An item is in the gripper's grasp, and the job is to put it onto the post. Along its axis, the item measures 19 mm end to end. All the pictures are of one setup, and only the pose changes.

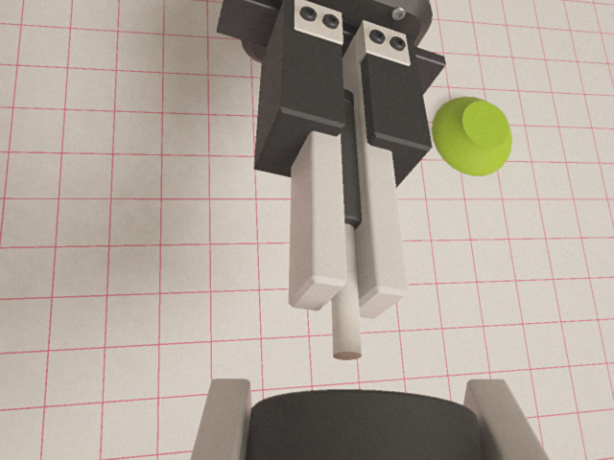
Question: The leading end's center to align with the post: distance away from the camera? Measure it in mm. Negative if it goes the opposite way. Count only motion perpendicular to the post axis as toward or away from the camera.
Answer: -5
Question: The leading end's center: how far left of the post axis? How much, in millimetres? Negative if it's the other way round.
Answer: -3
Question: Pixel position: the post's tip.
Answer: [347, 356]
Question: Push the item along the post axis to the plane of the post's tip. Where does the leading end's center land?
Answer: [358, 361]
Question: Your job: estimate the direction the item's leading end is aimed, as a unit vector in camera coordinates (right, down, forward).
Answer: [0.05, -0.85, 0.52]

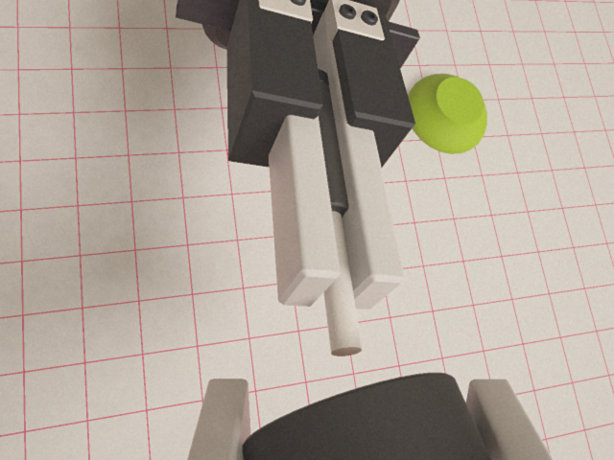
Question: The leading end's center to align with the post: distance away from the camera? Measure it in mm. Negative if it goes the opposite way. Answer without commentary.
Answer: -12
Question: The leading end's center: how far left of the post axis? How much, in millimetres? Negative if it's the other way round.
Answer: 1
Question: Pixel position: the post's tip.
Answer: [346, 351]
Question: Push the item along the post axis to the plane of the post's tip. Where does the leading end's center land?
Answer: [342, 365]
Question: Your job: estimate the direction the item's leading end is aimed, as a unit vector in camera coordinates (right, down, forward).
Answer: [-0.28, -0.82, 0.51]

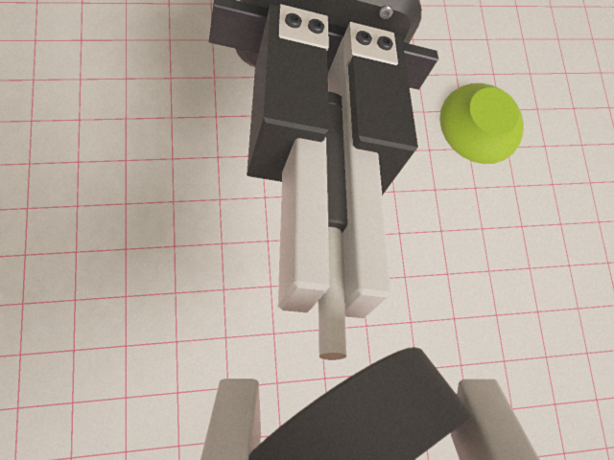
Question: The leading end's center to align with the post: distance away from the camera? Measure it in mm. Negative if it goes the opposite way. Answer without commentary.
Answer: 1
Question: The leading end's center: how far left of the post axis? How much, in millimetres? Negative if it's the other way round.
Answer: 1
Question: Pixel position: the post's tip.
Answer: [332, 356]
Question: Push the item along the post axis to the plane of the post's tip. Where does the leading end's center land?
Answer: [330, 355]
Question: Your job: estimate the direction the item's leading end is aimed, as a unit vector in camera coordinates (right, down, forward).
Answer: [-0.53, -0.72, 0.45]

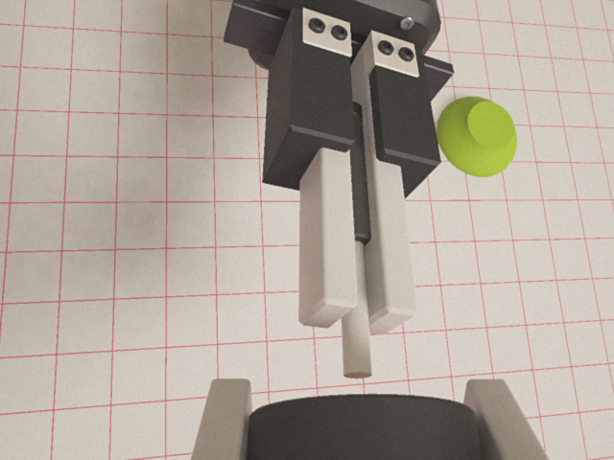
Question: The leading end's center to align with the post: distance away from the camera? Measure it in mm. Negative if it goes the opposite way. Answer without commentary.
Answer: 0
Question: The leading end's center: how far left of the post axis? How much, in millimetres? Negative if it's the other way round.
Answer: 0
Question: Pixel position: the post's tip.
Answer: [357, 375]
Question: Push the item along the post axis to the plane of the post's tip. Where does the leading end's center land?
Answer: [357, 375]
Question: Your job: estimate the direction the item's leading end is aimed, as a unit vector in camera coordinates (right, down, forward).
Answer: [0.00, -0.87, 0.50]

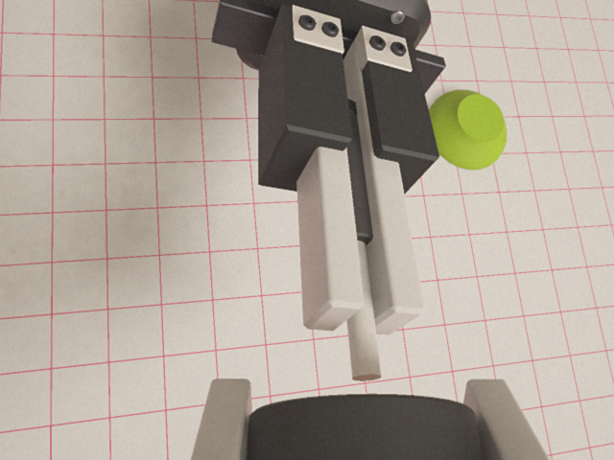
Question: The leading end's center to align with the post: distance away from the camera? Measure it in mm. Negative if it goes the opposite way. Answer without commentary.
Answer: -2
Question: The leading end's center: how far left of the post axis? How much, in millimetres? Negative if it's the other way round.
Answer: 3
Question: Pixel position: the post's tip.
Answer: [366, 377]
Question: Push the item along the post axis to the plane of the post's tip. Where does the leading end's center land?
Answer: [356, 380]
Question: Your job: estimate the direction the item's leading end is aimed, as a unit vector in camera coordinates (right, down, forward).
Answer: [0.00, -0.87, 0.50]

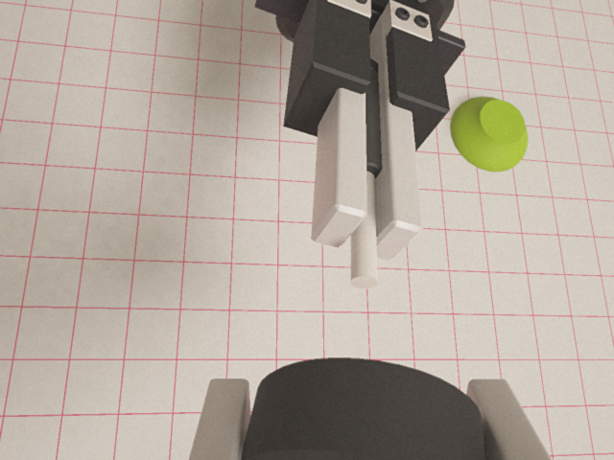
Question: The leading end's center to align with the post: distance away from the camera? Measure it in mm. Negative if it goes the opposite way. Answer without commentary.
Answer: -6
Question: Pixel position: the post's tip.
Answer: [363, 282]
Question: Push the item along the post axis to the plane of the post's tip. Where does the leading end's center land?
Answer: [364, 292]
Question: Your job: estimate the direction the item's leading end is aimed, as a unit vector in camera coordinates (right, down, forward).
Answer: [0.16, -0.74, 0.66]

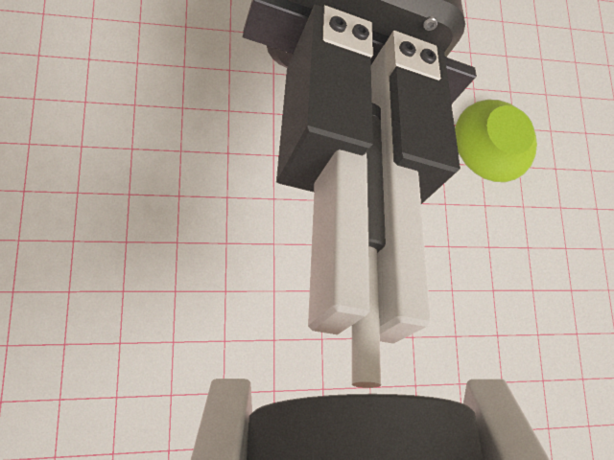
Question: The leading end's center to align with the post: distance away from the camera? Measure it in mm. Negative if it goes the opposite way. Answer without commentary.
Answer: -1
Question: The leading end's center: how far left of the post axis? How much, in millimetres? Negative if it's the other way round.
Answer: 2
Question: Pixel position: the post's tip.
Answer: [366, 385]
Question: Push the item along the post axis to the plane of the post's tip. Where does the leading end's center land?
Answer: [359, 385]
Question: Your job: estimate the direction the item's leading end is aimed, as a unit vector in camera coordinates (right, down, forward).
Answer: [0.00, -0.87, 0.50]

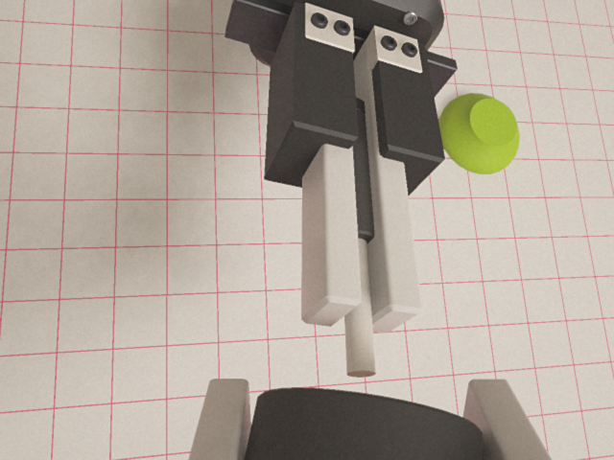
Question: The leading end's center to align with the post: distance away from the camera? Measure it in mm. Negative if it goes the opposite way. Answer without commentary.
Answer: -2
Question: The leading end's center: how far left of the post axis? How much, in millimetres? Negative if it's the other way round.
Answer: -1
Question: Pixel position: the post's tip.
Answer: [361, 374]
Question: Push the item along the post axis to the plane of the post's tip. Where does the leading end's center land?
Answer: [363, 375]
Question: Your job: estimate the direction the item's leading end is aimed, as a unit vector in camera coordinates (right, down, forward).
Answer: [0.16, -0.86, 0.48]
